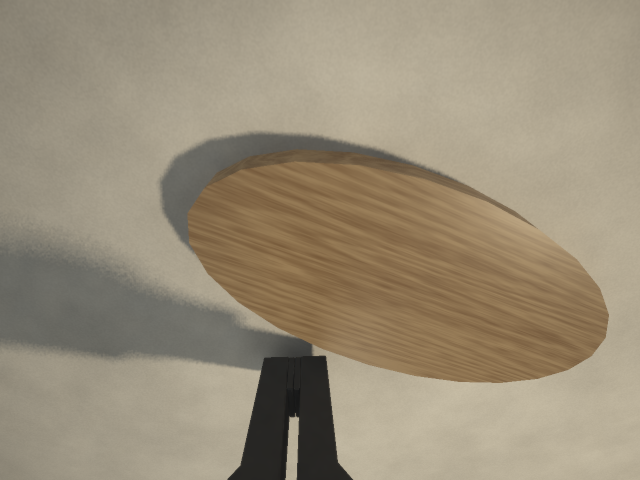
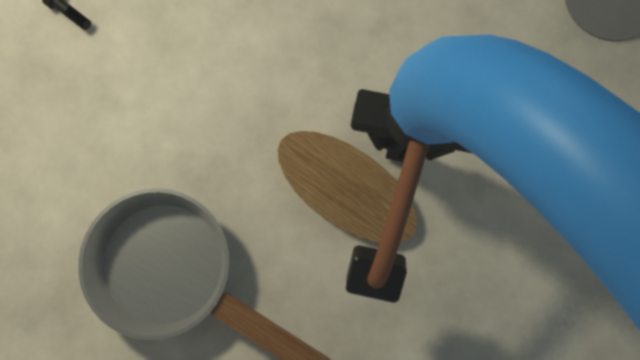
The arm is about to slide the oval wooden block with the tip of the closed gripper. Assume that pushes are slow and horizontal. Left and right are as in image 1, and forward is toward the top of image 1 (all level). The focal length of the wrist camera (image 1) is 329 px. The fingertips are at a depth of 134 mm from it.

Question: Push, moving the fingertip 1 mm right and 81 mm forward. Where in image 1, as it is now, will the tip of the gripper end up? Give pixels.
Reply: (288, 179)

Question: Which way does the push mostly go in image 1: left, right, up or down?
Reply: up

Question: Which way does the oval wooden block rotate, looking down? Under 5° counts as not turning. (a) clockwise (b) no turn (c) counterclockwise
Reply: a
